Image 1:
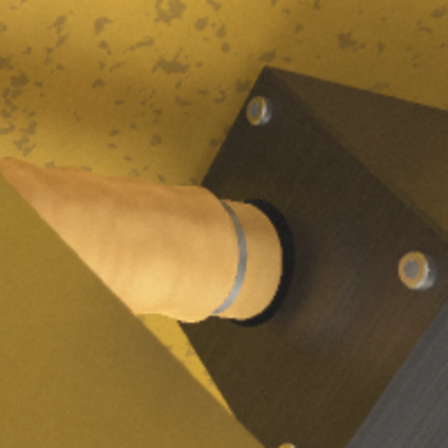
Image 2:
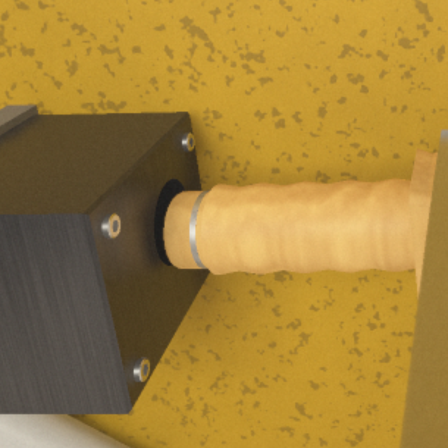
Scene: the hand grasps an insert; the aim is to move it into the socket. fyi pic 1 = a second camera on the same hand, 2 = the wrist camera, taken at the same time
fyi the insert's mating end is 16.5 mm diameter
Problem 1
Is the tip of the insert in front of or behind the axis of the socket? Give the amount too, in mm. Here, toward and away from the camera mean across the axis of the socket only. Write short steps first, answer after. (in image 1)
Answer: Image 1: leading end at (243, 260), socket at (249, 262)
Image 2: leading end at (181, 229), socket at (172, 221)
Let g be the gap along the axis, d the offset away from image 1's camera, and s the offset downward in image 1
s ≈ 0.0 mm
In image 1 it looks 0.8 mm out along the axis: 0.81 g + 0.58 d = 0.8
In image 2 it looks 1.8 mm across the axis (down is positive): -0.86 d - 0.5 s = 1.8
Solving: g = 2.5 mm, d = -2.1 mm
So: 2.1 mm in front
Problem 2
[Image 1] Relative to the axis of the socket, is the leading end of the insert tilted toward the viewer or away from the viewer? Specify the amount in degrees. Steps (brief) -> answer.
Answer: If it were straight, the insert would be seen about 55° from end-on
It's seen about 53° from end-on
Its rear end leans 55 - 53 = 2° toward the viewer, so its leading end points away from the viewer
So: 2° away
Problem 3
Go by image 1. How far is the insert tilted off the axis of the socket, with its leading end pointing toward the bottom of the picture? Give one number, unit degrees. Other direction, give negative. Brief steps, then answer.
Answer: Leading end at (243, 260)
20 mm back along its center line: (117, 242)
If it were straight, that would be at (117, 233)
The difference has a component of 9.2 px toward the bottom of the picture
At about 7.13 px/mm, that's 9.2 / 7.13 = 1.3 mm
Its rear end leans asin(1.3 / 20) = 4° that way, so its leading end points toward the top of the picture
So: -4
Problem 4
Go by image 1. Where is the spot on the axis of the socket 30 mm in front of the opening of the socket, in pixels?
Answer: (61, 220)
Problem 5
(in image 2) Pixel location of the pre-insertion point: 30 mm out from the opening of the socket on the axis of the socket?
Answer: (308, 220)
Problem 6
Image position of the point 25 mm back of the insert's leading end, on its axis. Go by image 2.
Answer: (293, 227)
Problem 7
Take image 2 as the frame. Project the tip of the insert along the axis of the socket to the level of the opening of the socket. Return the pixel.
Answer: (170, 230)
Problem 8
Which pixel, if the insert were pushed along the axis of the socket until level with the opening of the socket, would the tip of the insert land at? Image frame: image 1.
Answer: (259, 264)
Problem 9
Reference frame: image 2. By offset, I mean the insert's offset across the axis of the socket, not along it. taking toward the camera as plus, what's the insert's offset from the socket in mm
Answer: +1.1 mm
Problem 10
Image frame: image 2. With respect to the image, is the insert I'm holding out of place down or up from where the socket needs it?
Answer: down
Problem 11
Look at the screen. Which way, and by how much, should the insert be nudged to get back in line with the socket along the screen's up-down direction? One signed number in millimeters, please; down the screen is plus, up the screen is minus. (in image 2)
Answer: -1.8 mm
